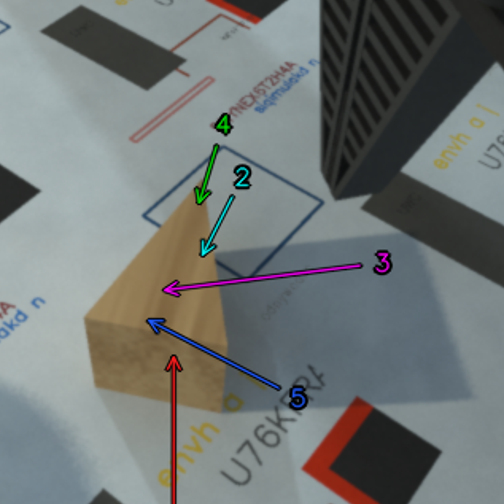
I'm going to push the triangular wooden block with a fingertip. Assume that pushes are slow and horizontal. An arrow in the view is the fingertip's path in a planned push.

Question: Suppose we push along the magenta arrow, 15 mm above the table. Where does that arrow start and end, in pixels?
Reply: From (360, 265) to (164, 290)

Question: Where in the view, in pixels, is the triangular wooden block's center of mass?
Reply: (172, 313)

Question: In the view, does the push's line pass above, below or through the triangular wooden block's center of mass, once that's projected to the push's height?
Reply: Above it

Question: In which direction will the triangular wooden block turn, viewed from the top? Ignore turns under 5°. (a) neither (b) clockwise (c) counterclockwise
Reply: c
